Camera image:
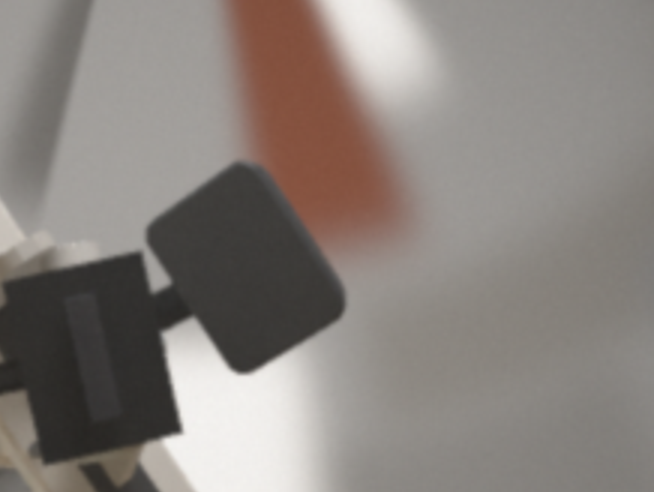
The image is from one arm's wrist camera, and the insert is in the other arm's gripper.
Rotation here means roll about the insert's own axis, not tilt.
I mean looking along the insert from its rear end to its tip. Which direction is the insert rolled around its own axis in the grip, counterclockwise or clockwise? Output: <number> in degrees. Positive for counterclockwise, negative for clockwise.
21
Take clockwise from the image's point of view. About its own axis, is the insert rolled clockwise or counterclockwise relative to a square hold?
Clockwise
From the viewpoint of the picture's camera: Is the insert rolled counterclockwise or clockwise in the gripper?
Clockwise
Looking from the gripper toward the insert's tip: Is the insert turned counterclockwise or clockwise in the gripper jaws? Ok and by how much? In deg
21° counterclockwise
